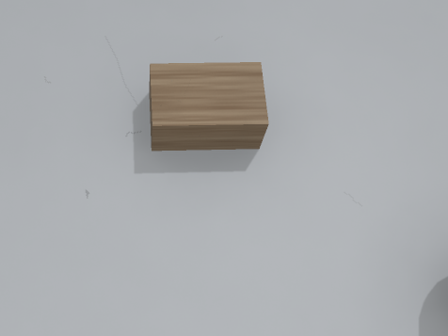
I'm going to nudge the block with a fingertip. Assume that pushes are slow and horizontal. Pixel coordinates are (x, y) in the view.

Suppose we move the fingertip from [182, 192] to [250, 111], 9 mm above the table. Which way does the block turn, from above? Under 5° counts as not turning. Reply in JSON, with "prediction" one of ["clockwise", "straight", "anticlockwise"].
{"prediction": "anticlockwise"}
